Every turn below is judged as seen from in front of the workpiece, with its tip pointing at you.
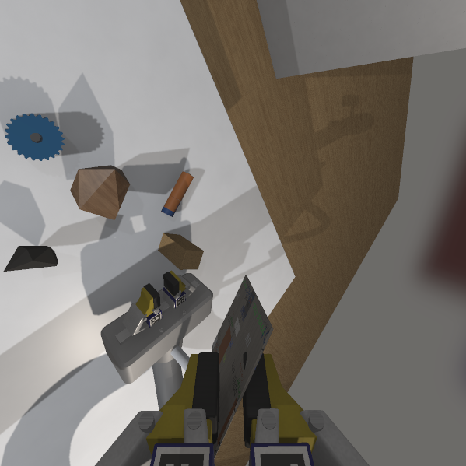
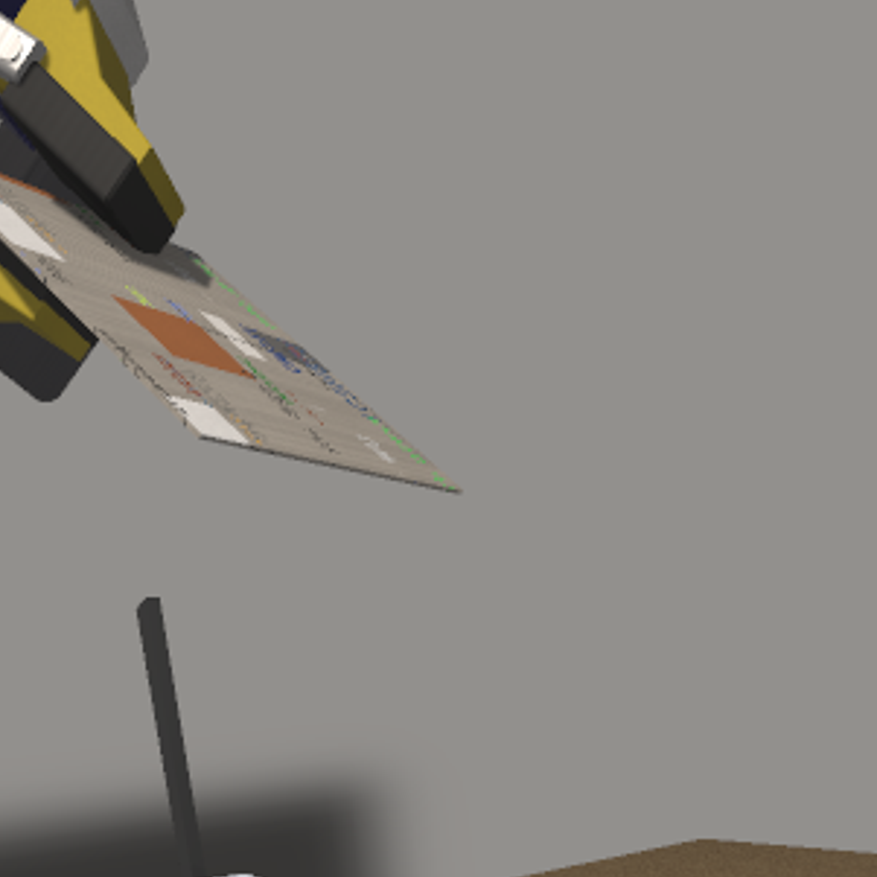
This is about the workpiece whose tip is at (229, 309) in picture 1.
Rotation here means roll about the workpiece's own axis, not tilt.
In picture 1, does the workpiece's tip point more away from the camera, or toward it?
away

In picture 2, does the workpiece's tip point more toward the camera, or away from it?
toward

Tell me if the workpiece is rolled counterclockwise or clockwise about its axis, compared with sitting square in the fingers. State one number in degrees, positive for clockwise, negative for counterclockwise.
-26.1
